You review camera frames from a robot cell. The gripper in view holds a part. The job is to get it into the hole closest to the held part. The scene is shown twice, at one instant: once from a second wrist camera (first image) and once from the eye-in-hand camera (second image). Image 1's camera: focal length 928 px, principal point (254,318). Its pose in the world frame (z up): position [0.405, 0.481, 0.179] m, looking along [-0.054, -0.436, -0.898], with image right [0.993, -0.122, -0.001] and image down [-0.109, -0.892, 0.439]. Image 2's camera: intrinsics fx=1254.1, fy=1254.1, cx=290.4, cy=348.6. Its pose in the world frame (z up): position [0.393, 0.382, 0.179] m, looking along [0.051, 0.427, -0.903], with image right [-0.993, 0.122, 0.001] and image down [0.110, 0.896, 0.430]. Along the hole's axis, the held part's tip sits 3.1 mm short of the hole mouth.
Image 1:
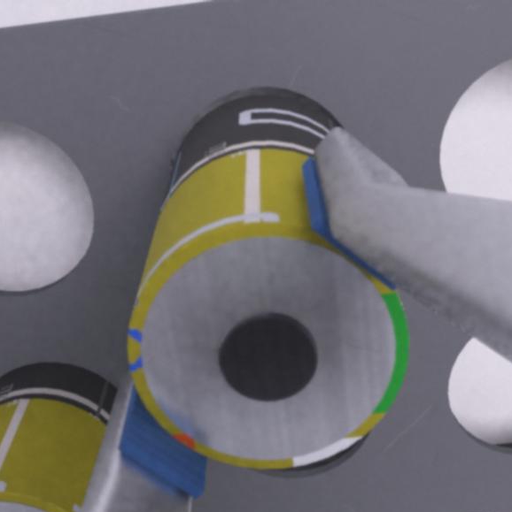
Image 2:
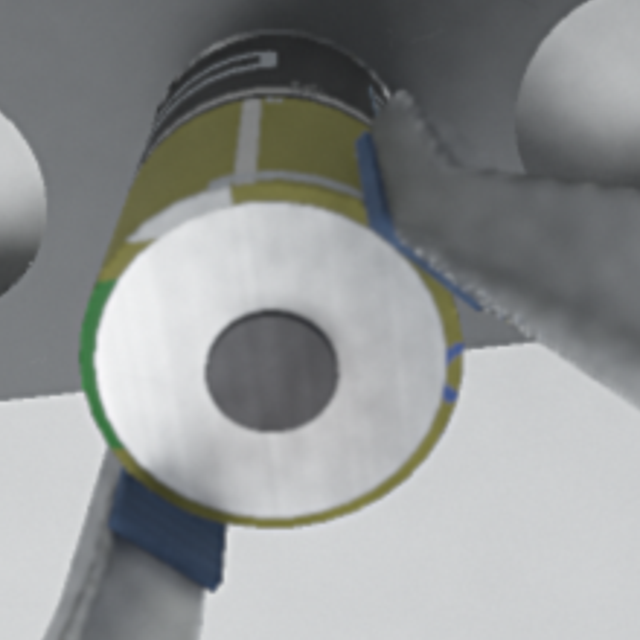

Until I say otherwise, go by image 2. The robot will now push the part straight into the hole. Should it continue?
Yes. It's lined up and straight, so push it straight in.
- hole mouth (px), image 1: (264,181)
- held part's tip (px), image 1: (264,188)
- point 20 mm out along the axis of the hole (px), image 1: (265,219)
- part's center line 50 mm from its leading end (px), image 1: (267,313)
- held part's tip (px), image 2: (276,162)
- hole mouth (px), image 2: (277,157)
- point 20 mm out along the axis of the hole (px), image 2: (275,207)
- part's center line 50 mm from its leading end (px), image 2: (273,317)
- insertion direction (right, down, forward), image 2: [0.00, -0.43, 0.90]
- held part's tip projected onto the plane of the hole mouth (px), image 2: (277,155)
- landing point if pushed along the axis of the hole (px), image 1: (264,182)
